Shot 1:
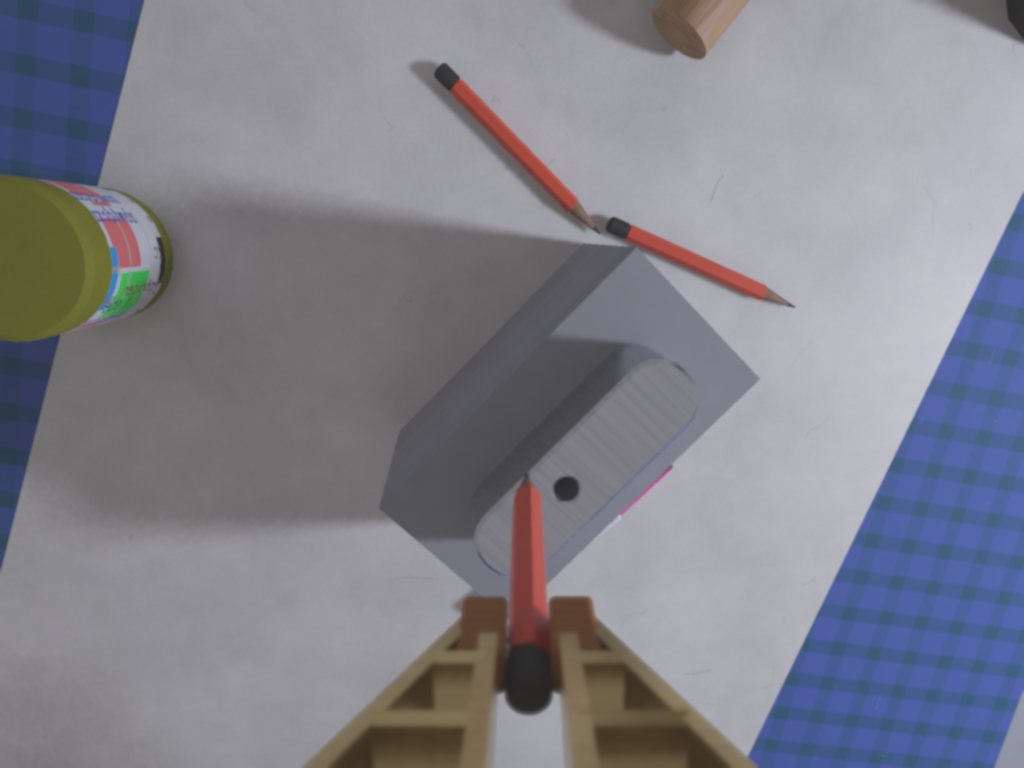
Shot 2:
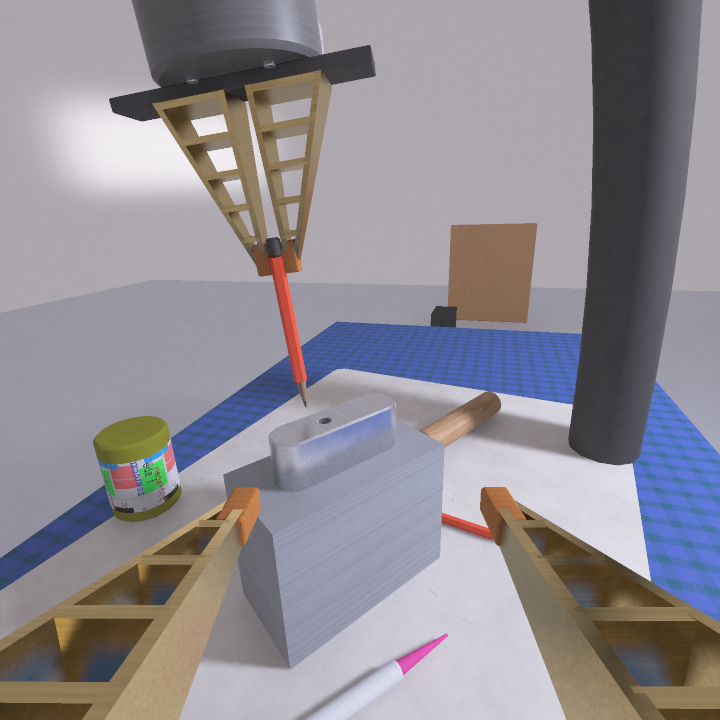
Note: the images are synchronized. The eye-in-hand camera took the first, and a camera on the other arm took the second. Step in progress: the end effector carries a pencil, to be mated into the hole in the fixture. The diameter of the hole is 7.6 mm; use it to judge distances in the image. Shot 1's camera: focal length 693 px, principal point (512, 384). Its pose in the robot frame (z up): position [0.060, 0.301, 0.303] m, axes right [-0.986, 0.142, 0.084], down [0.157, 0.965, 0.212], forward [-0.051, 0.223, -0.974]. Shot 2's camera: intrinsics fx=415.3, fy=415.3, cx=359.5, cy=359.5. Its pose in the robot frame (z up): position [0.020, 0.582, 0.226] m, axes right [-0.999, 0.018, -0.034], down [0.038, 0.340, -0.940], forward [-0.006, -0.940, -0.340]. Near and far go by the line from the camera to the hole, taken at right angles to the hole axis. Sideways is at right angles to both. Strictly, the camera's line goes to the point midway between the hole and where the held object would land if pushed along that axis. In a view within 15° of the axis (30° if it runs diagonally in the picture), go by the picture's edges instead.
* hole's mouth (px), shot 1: (566, 490)
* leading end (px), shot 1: (526, 474)
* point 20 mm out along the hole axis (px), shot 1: (579, 518)
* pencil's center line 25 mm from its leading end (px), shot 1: (527, 510)
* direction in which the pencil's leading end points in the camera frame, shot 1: [0.02, -0.22, 0.97]
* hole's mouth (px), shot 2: (324, 420)
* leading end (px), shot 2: (305, 407)
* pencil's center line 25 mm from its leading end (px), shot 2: (297, 366)
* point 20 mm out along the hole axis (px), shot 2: (322, 386)
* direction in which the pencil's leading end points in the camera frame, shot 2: [0.14, 0.93, 0.33]
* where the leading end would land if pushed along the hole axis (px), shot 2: (306, 413)
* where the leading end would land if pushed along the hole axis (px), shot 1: (525, 469)
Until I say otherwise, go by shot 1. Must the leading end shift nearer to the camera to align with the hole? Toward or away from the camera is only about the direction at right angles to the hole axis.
no
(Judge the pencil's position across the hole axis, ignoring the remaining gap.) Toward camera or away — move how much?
10.3 mm away from the camera.
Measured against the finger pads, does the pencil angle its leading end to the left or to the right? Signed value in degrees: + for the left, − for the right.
0
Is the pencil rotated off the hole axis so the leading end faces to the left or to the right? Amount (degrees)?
right, 6 degrees
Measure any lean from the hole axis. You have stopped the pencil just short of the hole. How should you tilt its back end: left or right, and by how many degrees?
Right, 6°
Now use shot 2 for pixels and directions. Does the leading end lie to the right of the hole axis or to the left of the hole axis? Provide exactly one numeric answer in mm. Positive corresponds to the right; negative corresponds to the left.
-9.8
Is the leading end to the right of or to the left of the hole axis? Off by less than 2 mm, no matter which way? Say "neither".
left
